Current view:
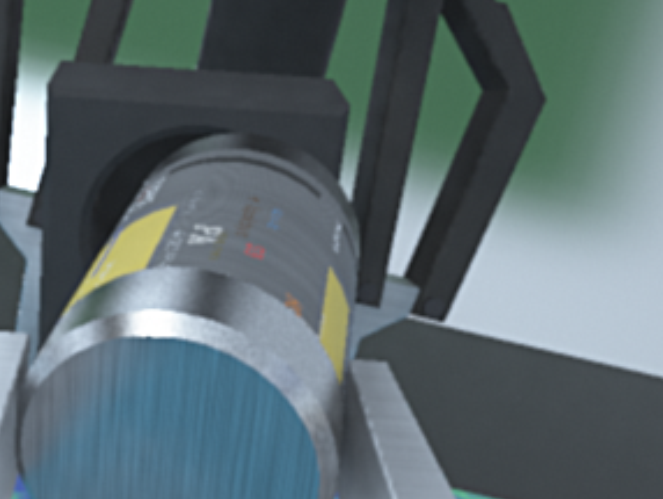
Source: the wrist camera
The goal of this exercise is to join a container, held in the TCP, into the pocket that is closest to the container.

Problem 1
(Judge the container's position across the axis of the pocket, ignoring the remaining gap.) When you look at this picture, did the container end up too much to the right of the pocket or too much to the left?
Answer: right
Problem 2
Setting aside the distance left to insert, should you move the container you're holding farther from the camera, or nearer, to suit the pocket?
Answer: Farther
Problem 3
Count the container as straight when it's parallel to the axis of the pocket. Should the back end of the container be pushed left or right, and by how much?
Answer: Right, 11°
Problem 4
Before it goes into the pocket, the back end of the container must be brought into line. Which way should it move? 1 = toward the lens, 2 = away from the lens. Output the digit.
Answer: 1
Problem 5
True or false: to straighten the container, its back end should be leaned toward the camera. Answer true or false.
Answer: true
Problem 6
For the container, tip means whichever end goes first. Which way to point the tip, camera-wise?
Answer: Away from the camera.
